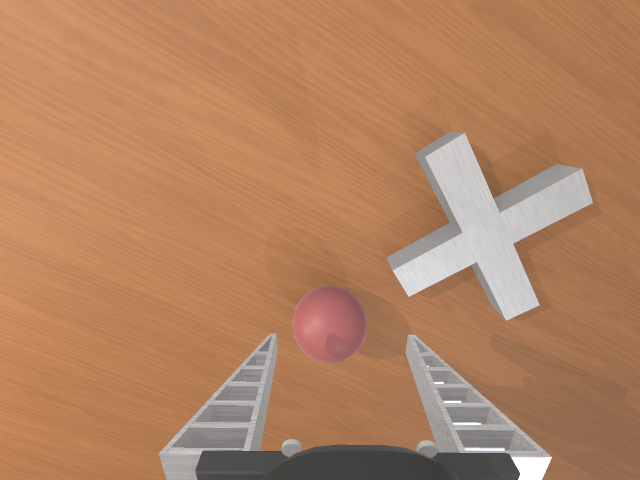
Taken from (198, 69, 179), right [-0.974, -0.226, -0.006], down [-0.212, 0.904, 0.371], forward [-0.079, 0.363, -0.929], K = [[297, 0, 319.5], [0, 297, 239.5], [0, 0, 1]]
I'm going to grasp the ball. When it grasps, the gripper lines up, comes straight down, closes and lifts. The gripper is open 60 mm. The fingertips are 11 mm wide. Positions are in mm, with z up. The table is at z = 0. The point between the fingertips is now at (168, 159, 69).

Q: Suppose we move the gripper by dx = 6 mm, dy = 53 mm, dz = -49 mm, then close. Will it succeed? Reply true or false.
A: false

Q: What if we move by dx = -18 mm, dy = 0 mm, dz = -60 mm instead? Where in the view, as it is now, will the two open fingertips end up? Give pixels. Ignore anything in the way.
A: (316, 284) and (408, 285)

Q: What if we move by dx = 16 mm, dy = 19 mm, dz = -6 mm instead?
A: (241, 358) and (360, 359)

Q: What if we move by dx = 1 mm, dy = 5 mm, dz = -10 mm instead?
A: (276, 335) and (396, 336)

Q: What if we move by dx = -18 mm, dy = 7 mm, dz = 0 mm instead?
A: (312, 360) and (438, 361)

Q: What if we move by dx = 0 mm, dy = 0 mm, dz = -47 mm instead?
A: (287, 289) and (386, 289)

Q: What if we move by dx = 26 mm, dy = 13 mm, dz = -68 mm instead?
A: (249, 281) and (337, 282)

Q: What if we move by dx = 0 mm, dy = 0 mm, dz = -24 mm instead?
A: (283, 312) and (395, 313)
